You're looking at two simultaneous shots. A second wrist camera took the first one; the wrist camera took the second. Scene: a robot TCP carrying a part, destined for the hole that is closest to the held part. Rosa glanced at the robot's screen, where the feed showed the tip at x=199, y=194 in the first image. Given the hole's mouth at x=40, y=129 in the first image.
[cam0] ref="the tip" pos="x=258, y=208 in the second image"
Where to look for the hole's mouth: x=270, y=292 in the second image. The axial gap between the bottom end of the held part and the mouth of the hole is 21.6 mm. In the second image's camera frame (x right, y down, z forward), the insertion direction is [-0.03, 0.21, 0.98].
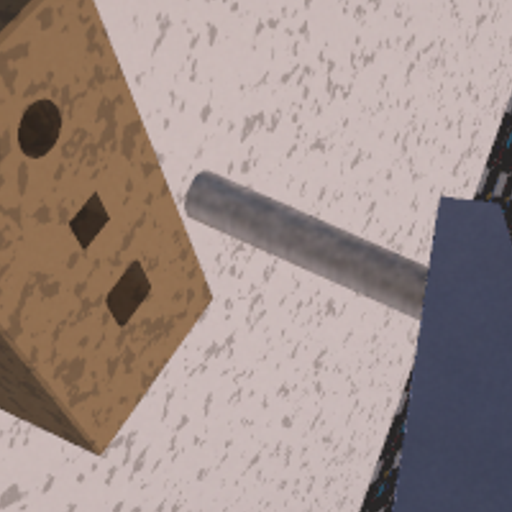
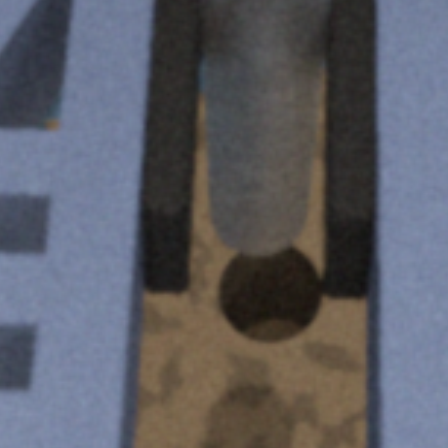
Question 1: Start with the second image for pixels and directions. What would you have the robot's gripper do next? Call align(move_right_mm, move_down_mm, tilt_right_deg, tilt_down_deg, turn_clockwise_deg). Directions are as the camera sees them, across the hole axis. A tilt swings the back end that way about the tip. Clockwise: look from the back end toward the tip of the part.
align(0.3, 0.1, -2, 1, 0)
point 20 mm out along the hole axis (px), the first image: x=187, y=191
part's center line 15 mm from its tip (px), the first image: x=316, y=246
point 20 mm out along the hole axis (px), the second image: x=264, y=217
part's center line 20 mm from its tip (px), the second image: x=262, y=105
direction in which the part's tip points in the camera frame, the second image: [-0.06, 0.22, 0.97]
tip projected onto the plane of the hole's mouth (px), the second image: x=266, y=290
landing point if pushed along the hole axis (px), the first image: x=40, y=126
